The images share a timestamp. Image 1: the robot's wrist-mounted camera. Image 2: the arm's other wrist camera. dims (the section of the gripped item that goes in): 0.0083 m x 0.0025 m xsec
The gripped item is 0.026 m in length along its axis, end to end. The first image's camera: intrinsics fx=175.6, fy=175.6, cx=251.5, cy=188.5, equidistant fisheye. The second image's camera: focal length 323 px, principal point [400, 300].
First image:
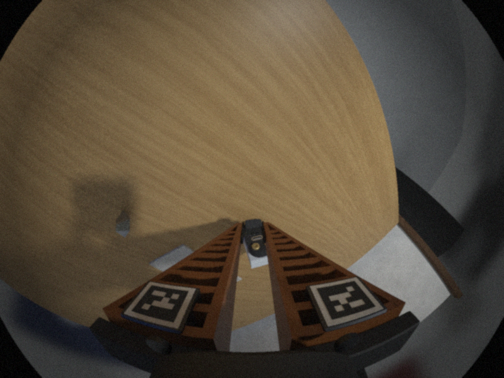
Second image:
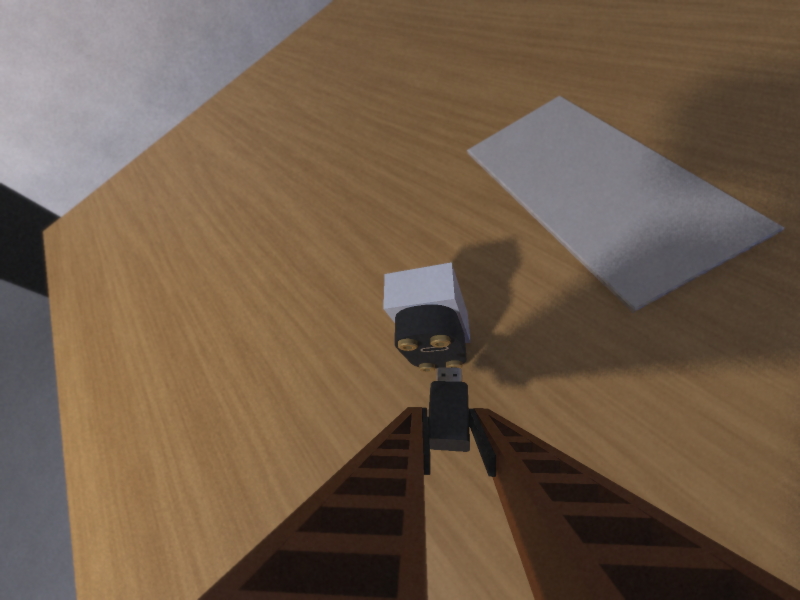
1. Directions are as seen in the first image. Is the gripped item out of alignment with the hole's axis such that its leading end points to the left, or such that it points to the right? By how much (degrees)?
5 deg left
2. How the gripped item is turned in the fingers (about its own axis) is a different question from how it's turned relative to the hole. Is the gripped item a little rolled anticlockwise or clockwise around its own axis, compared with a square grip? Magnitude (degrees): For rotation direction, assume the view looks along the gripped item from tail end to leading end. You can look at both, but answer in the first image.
Can't tell exactly from this view: probably between 11 deg clockwise and 18 deg anticlockwise. I'd look again from closer, or from another side.
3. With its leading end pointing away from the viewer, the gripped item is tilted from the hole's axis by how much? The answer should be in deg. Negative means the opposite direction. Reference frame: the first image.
22
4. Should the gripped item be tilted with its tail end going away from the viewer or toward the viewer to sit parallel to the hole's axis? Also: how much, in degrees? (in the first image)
22 deg away
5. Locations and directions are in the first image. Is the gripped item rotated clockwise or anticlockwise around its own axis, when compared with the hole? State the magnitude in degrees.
Can't tell exactly from this view: probably between 23 deg clockwise and 5 deg anticlockwise. I'd look again from closer, or from another side.
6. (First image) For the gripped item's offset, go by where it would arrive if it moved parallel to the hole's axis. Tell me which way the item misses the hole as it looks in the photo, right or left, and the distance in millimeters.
Left, 4.6 millimeters
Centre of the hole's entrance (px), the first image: [257, 238]
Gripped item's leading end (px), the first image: [251, 233]
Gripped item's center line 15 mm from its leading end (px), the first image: [252, 228]
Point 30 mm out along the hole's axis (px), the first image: [256, 214]
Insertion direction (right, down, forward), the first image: [0.04, 0.80, 0.60]
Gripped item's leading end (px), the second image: [449, 369]
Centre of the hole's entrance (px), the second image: [434, 349]
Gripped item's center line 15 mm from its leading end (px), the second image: [448, 409]
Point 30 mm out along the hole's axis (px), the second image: [438, 443]
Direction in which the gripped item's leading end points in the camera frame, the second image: [0.13, -0.63, 0.76]
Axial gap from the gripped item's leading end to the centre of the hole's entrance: 7.6 mm
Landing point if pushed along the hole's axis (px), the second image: [448, 347]
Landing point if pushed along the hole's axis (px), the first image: [251, 239]
